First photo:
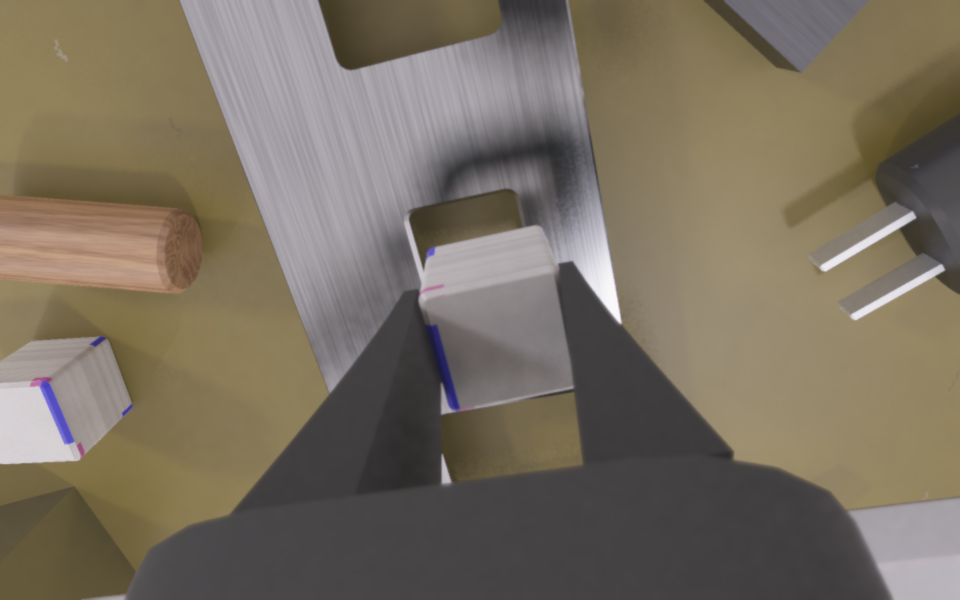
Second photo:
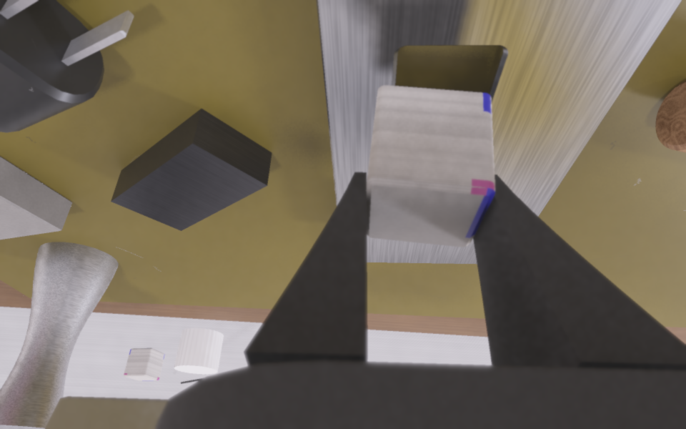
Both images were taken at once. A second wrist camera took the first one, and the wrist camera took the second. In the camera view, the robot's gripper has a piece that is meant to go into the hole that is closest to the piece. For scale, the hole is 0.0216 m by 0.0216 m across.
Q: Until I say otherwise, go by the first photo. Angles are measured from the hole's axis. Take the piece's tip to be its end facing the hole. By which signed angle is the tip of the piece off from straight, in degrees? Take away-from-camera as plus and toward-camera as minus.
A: +2.1°

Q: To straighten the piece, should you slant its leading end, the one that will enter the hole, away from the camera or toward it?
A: toward

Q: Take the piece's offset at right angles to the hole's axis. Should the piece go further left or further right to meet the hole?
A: left

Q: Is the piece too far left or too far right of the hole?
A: right

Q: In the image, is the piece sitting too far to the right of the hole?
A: Yes

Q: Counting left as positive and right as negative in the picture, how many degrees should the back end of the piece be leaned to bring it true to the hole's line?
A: 4.8°

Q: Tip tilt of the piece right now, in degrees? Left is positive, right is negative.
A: +4.8°

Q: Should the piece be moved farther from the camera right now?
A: No

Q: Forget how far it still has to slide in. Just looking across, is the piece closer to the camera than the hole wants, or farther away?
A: farther away

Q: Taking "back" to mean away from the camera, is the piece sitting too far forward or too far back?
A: too far back
